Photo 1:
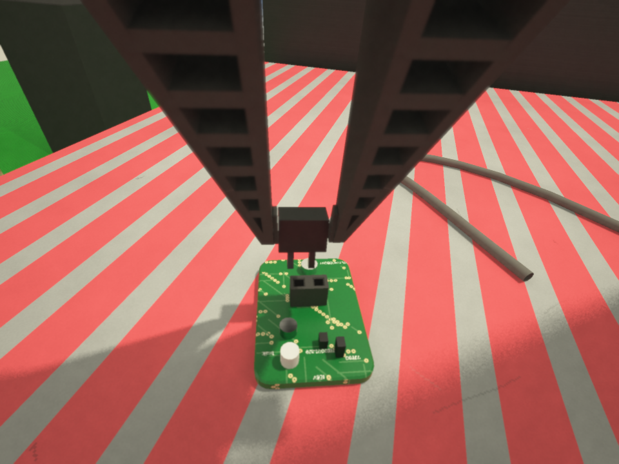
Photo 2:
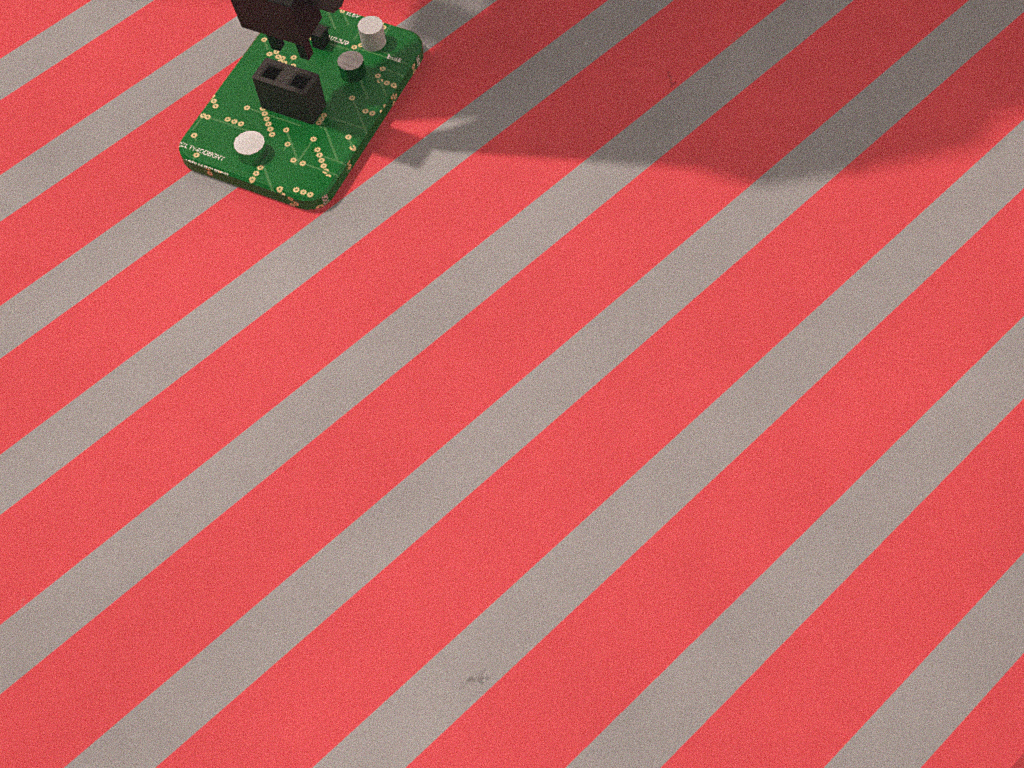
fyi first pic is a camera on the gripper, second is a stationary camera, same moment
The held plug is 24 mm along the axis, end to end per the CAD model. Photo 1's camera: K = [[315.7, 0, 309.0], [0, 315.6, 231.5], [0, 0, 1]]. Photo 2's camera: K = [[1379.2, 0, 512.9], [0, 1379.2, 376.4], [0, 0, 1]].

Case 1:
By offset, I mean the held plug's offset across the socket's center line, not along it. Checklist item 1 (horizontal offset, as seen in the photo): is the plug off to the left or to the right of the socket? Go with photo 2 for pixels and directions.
Right
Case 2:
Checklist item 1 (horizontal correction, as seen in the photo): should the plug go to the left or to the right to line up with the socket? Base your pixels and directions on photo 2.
Left
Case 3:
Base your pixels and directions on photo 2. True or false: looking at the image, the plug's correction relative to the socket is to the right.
False
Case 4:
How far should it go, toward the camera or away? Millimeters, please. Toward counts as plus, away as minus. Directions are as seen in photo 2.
-1.8 mm
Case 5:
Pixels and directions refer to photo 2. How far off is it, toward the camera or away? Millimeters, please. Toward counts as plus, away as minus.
+1.8 mm
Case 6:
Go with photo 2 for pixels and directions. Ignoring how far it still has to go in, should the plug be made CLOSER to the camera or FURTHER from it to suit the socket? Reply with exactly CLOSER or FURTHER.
FURTHER
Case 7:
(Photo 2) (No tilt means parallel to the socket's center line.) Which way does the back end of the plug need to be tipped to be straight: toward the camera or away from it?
The back end needs to be tipped away from the camera.
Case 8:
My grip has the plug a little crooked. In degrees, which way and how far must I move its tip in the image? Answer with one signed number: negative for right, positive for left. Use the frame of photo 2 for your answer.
3.9°
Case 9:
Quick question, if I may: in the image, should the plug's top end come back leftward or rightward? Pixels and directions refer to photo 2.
It should come back 3.9° rightward.
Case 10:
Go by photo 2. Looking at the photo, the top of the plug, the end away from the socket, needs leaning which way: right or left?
right
